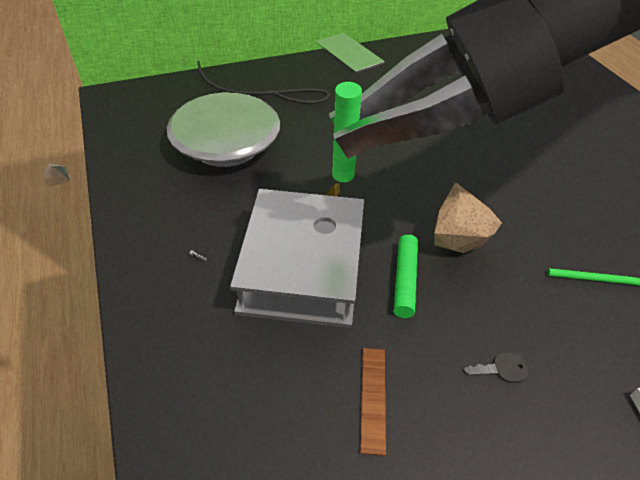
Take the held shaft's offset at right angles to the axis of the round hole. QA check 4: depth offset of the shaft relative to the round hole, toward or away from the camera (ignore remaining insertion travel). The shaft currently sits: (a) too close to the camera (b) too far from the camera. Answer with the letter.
b
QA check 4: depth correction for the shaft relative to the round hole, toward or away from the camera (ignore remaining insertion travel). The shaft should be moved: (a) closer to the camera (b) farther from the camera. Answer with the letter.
a
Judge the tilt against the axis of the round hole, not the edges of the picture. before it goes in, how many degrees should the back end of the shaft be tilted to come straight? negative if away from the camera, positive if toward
-5°
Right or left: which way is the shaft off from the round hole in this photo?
It's off to the right.
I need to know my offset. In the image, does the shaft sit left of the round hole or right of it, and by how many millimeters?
Right of it, 13.0 mm
